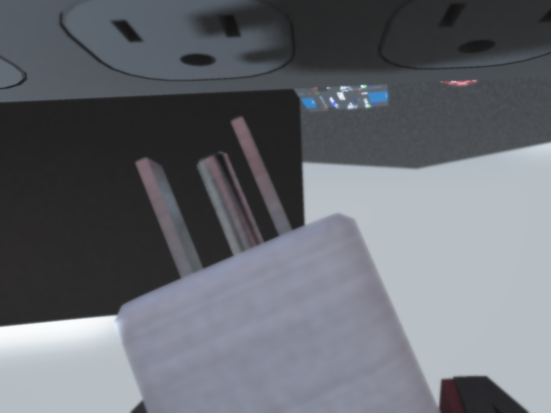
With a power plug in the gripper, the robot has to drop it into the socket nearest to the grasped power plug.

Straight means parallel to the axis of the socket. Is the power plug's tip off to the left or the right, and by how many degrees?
The left, 20°
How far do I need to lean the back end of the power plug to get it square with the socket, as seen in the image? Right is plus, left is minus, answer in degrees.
-20°
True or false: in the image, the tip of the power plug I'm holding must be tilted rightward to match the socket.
True
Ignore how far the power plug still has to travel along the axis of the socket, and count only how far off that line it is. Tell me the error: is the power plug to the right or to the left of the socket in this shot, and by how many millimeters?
To the right, 2 millimeters
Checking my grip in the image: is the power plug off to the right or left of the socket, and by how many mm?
Right, 2 mm
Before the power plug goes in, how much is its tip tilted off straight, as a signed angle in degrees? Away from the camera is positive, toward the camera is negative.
+6°
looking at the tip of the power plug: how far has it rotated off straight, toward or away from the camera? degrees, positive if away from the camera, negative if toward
+6°
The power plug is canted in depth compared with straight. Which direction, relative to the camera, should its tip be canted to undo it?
Toward the camera
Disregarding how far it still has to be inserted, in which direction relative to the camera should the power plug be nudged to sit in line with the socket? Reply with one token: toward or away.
toward
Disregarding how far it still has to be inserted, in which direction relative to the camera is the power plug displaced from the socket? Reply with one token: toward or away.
away
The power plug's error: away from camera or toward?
Away from the camera.
